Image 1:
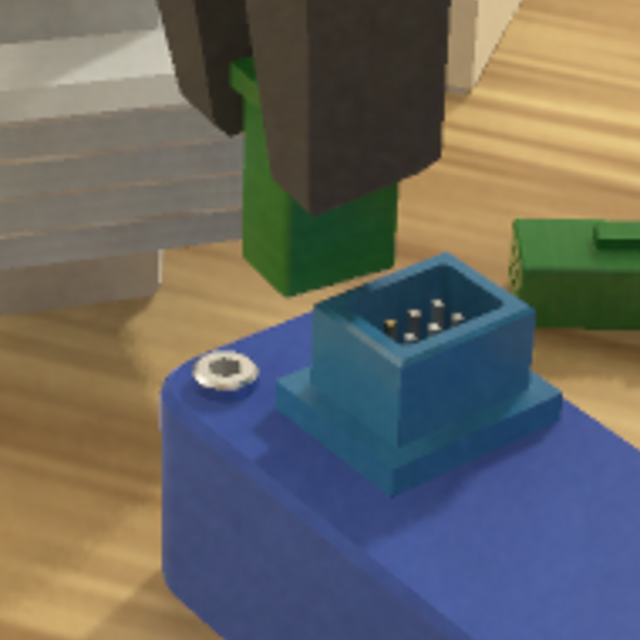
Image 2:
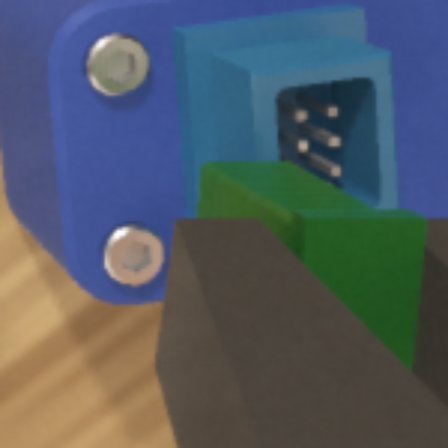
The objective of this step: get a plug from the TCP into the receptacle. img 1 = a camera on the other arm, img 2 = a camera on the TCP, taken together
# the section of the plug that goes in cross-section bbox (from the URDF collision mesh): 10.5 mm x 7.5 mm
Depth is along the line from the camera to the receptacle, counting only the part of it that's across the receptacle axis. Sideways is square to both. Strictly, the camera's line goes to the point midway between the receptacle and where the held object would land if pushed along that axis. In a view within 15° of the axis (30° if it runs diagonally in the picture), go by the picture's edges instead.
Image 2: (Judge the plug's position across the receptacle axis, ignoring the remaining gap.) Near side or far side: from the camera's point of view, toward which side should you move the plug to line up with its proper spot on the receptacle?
Far side

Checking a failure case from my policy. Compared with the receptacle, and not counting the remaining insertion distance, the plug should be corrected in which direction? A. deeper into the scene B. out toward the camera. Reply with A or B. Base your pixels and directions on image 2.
A

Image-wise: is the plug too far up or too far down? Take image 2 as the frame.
Too far down

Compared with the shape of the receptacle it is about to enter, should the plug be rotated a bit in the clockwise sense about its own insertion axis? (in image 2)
No

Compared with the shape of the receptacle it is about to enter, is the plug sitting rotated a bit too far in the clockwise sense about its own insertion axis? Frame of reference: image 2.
Yes

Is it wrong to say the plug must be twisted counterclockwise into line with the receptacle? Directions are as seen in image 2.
No
